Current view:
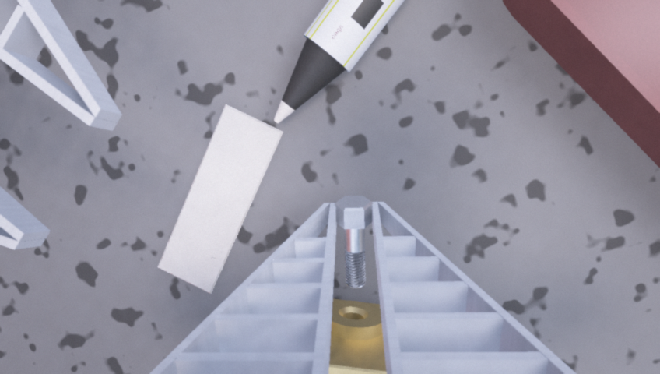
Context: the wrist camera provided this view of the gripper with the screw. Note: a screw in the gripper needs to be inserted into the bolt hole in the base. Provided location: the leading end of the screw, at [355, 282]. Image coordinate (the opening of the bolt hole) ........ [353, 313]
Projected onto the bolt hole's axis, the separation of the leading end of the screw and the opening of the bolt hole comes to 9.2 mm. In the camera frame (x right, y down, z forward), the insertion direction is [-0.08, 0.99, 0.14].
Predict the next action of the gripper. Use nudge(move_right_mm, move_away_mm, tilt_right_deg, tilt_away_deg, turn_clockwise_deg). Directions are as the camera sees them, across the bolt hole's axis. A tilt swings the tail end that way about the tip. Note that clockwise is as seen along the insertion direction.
nudge(0.2, -0.3, 5, 15, 0)
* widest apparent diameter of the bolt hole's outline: 21 px
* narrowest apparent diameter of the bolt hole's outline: 9 px
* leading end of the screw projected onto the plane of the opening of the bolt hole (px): [352, 312]
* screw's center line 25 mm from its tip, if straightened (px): [363, 200]
